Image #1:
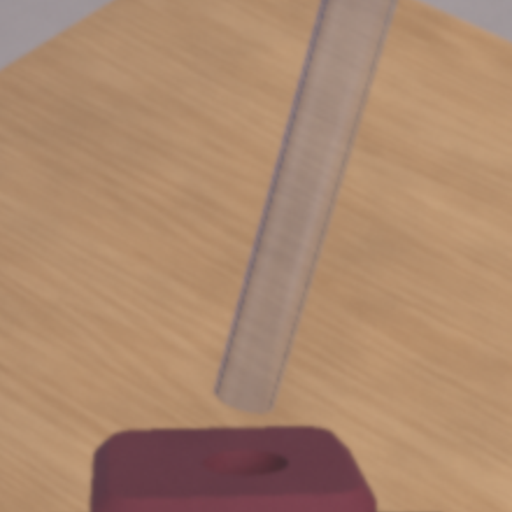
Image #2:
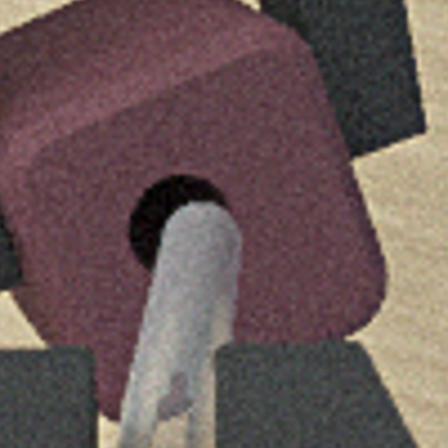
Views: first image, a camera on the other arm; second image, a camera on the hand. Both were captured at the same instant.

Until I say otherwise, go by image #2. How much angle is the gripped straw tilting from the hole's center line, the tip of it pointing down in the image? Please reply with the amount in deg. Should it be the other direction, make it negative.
2
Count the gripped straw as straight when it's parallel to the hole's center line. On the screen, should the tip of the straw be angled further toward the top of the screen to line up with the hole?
Yes
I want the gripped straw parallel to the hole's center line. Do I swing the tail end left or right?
Right
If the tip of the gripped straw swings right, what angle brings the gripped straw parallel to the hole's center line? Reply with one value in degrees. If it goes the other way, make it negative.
-17
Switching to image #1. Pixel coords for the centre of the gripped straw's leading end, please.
(243, 399)
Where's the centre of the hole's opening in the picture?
(245, 462)
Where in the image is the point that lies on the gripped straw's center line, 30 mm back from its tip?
(327, 110)
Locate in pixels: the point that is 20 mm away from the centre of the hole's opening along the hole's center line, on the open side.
(244, 272)
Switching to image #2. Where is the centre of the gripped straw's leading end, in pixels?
(201, 242)
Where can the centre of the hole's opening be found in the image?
(180, 228)
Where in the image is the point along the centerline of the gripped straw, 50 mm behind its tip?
(177, 393)
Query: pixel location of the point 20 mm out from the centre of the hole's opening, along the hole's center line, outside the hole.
(243, 286)
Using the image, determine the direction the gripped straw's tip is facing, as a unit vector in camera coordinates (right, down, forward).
[0.04, -0.34, 0.94]
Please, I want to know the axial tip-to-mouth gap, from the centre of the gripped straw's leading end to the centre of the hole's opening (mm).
7.0 mm
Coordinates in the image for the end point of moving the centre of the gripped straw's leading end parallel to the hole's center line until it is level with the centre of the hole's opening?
(180, 222)
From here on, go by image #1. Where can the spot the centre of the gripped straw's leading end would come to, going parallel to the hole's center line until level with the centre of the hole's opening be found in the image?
(244, 463)
